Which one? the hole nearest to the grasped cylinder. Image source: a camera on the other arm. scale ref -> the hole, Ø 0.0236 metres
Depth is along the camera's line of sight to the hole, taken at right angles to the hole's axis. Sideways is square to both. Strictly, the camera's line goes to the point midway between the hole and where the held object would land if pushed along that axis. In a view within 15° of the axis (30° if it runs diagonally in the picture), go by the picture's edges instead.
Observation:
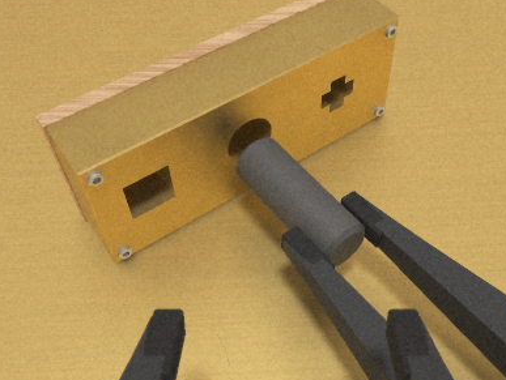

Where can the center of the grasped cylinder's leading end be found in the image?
(254, 155)

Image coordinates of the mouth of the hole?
(250, 140)

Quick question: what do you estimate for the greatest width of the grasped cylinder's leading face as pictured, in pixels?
42

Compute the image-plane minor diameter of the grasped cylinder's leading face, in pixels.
23

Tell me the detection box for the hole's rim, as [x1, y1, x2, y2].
[227, 118, 271, 161]

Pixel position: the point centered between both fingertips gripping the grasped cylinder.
(318, 218)

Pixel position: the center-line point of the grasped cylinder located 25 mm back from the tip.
(289, 191)

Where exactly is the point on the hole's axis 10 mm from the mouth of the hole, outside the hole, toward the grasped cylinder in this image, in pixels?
(262, 153)

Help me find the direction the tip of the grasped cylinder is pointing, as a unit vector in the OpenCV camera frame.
[-0.62, -0.63, 0.48]

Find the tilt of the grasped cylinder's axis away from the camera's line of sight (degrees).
58

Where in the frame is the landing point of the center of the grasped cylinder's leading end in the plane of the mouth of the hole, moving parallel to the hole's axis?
(242, 143)

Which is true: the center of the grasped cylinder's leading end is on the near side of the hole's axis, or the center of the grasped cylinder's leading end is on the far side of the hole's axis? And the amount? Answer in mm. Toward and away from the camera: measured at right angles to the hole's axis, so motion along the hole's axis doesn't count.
2 mm to the near side

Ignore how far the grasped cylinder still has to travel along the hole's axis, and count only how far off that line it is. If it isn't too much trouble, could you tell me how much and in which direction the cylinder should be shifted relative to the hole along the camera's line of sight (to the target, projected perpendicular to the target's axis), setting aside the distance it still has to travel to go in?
2 mm away from the camera

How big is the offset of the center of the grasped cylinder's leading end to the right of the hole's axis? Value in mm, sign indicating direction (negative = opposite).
-4

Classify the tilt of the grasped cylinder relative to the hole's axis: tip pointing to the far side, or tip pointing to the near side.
Near side

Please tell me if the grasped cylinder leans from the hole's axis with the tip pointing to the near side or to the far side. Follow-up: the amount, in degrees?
3° to the near side
